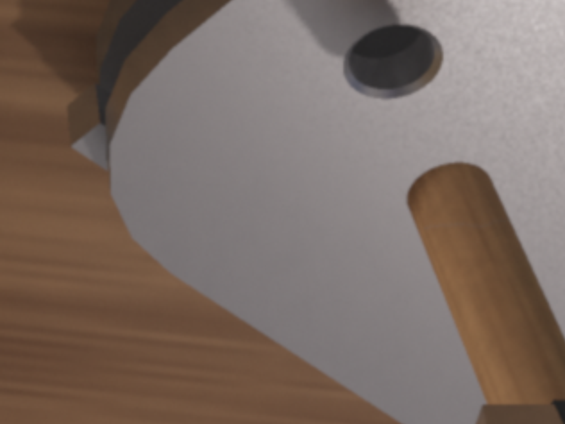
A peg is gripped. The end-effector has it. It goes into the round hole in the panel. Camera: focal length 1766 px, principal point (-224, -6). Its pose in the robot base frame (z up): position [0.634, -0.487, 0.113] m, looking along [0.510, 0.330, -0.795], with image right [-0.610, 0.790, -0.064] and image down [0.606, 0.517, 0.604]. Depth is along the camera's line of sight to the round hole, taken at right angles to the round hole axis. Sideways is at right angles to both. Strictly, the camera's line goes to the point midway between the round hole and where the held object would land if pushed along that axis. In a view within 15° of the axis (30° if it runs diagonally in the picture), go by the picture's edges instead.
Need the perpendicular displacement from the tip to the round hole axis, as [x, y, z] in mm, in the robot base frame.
[-0.8, -3.1, 0.0]
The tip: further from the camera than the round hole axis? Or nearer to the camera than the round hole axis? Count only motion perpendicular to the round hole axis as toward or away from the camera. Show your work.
Tip at (449, 193), round hole at (392, 62)
Gap along the axis ≈ 9.6 mm
Pushed straight in, it lands at (414, 93)
Its miss has a component of 35.9 px further from the camera
Scale that way ≈ 11.3 px/mm
Offset = 35.9 / 11.3 = 3.2 mm
Final answer: Further
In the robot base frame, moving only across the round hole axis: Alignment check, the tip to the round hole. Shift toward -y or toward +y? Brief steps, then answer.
Move to the right ≈ -0.7 mm, along [-0.89, 0.45, 0.00]
Move further from the camera ≈ -3.2 mm, along [0.45, 0.89, 0.00]
y: -0.7 × 0.45 + -3.2 × 0.89 = -3.2 mm
Final answer: -y
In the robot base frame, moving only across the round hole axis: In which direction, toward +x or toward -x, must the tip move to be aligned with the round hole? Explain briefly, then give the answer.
Move to the right ≈ -0.7 mm, along [-0.89, 0.45, 0.00]
Move further from the camera ≈ -3.2 mm, along [0.45, 0.89, 0.00]
x: -0.7 × -0.89 + -3.2 × 0.45 = -0.8 mm
Final answer: -x
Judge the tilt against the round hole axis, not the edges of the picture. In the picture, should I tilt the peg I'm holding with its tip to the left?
No
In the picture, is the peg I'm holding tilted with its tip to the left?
Yes
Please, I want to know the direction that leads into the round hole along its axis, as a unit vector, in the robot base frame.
[0.00, 0.00, -1.00]
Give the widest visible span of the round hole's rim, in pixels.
87 px
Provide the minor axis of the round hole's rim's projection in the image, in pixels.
62 px
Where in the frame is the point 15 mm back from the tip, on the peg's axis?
(529, 379)
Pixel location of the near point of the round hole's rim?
(382, 32)
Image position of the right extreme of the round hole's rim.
(435, 49)
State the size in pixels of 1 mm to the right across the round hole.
15.9
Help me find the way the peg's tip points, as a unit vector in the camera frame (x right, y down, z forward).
[0.01, -0.60, 0.80]
